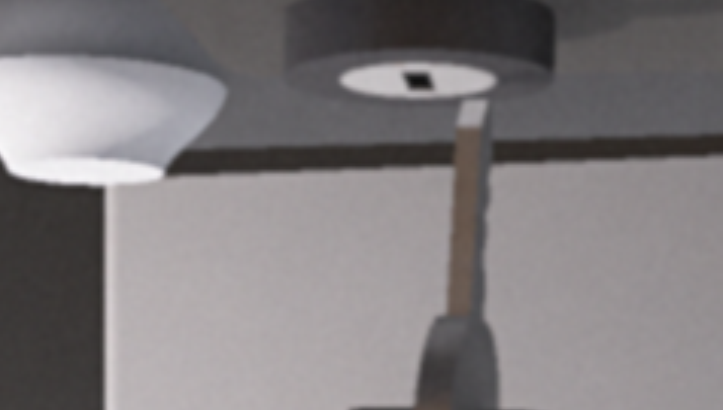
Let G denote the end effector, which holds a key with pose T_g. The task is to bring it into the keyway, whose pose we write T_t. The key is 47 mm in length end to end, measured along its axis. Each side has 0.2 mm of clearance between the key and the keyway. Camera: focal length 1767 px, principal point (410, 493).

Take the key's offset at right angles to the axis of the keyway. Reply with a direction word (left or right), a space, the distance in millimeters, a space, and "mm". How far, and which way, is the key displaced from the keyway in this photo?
right 5.4 mm
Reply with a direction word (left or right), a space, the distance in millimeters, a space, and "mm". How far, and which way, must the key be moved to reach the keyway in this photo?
left 5.4 mm
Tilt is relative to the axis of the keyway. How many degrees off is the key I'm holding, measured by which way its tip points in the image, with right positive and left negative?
3°
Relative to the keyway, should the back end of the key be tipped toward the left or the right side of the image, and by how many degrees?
Toward the right side, 3 degrees
